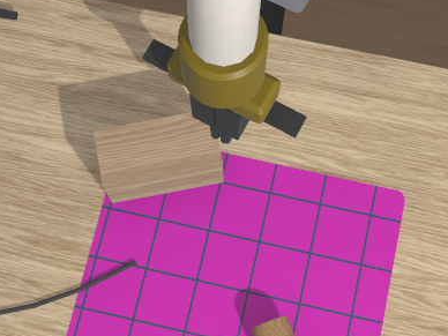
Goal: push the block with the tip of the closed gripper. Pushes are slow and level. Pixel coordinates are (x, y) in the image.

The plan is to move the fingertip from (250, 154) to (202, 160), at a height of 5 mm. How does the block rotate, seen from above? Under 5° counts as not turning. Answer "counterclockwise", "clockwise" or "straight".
straight
